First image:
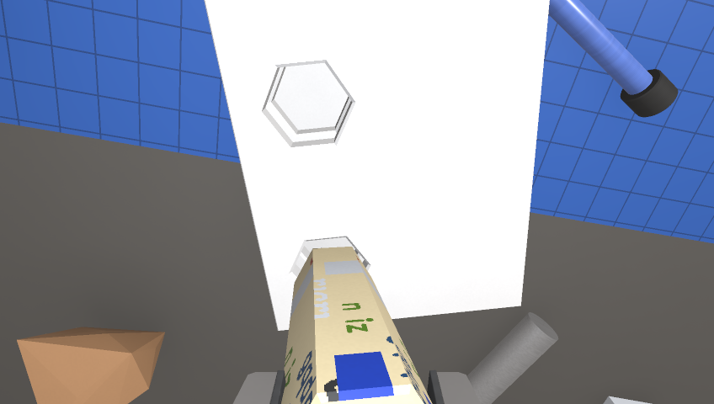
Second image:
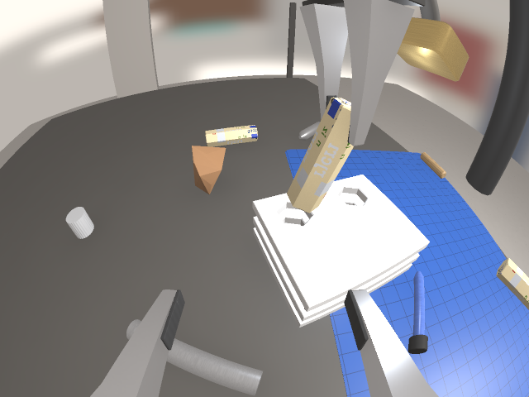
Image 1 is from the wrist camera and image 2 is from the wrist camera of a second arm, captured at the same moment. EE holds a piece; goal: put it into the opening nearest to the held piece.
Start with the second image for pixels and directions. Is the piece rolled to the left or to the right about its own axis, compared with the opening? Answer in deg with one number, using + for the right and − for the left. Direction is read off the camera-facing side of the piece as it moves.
-5
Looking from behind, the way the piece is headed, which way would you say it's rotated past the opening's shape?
Clockwise.
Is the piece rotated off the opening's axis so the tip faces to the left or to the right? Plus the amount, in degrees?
Left, 16°
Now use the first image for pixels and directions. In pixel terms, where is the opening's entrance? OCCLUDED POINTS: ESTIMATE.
(329, 269)
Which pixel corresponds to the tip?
(333, 279)
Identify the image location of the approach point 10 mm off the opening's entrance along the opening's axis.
(329, 285)
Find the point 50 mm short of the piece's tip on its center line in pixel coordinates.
(347, 357)
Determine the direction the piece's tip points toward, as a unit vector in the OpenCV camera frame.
[-0.12, -0.14, 0.98]
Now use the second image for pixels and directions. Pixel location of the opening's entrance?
(294, 212)
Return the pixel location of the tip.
(302, 201)
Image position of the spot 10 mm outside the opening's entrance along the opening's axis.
(295, 203)
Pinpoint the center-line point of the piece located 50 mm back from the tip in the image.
(331, 145)
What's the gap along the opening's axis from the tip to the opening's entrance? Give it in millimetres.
13 mm
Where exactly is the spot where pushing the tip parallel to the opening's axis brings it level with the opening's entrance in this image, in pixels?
(300, 212)
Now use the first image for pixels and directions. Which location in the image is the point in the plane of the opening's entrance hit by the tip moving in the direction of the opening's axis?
(333, 259)
